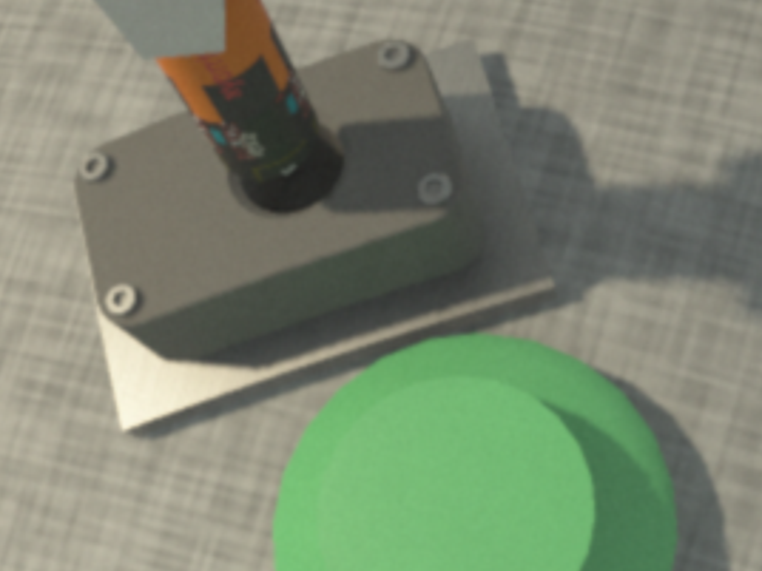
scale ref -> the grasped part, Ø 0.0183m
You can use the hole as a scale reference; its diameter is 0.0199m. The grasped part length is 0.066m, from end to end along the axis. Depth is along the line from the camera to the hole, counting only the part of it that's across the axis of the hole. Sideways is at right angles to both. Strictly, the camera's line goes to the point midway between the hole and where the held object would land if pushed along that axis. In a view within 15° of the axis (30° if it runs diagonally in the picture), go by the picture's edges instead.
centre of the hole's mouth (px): (288, 161)
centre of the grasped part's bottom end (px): (267, 135)
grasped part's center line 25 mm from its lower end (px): (226, 61)
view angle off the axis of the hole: 31°
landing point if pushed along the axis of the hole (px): (291, 168)
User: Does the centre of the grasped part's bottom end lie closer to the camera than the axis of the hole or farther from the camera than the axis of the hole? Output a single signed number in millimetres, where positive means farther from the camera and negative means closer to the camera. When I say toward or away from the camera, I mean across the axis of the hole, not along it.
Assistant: -1.6
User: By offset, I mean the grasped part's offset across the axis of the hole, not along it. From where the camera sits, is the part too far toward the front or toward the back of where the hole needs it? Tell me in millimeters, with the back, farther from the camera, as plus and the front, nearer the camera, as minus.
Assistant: -1.6 mm
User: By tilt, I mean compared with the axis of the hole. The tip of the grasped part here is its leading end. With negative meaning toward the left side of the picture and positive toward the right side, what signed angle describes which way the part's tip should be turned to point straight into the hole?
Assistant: +4°
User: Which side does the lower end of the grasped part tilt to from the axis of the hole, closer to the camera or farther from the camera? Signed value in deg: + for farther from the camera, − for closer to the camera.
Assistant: -1
